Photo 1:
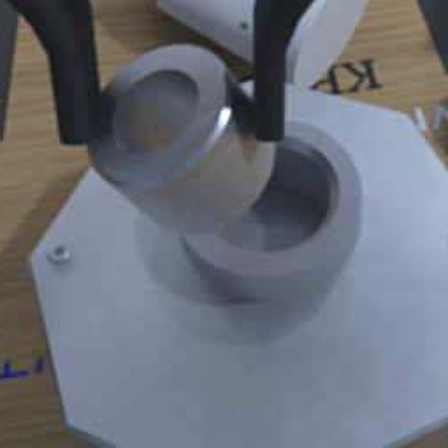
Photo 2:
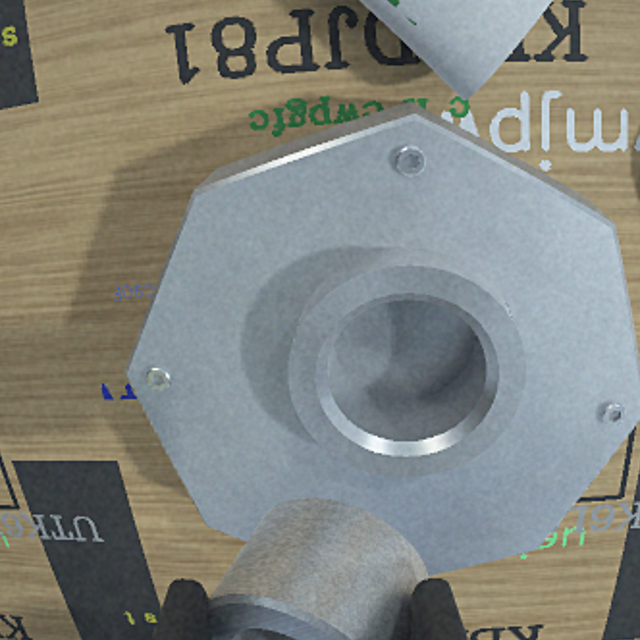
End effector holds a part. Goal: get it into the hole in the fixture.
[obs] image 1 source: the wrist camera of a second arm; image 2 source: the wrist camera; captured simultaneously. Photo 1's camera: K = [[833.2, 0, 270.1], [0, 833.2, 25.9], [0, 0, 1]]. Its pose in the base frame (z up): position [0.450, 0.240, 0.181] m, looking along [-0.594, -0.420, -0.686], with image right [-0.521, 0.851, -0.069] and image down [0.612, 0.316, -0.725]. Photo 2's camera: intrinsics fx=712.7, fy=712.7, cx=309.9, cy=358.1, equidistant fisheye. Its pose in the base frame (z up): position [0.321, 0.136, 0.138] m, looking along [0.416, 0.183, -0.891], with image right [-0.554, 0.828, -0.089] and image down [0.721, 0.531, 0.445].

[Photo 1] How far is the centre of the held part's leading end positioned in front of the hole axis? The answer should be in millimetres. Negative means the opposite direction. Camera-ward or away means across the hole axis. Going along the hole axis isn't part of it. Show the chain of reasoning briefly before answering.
Photo 1: leading end at x=205, y=163, hole at x=266, y=191
Photo 2: leading end at x=341, y=566, hole at x=407, y=379
Let g be the gap along the axis, d the offset away from photo 1's camera, and s the offset to the right in photo 1
s ≈ -11.1 mm
In photo 1 it looks 6.3 mm out along the axis: 0.58 g + 0.81 d + 0.04 s = 6.3
In photo 2 it looks 26.8 mm out along the axis: 0.47 g - 0.88 d + 0.01 s = 26.8
Solving: g = 31.1 mm, d = -14.0 mm
So: 14.0

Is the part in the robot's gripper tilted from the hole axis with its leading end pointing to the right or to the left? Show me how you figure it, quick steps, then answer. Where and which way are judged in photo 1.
Leading end at x=205, y=163
10 mm back along its center line: x=180, y=136
If it were straight, that would be at x=198, y=127
The difference has a component of 19.3 px to the left
At about 5.85 px/mm, that's 19.3 / 5.85 = 3.3 mm
Its rear end leans asin(3.3 / 10) = 19° that way, so its leading end points to the right
So: Right

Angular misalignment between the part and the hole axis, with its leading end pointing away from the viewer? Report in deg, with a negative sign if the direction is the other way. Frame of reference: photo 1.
5

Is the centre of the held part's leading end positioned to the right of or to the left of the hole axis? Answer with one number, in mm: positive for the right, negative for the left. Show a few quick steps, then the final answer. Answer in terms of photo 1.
Leading end at x=205, y=163, hole at x=266, y=191
Gap along the axis ≈ 30.9 mm
Pushed straight in, it lands at x=223, y=255
Its miss has a component of 52.6 px to the left
Scale that way ≈ 4.72 px/mm
Offset = 52.6 / 4.72 = 11.1 mm
So: -11.1
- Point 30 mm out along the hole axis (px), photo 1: x=255, y=100
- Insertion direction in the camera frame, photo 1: [0.07, 0.72, 0.69]
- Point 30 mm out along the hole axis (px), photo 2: x=414, y=484
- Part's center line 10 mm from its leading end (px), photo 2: x=314, y=617
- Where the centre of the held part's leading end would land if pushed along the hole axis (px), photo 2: x=350, y=450

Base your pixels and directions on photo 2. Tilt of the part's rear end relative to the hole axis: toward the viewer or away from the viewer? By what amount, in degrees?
6 degrees away

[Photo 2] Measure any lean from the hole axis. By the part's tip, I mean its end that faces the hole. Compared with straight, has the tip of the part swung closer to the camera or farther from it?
closer
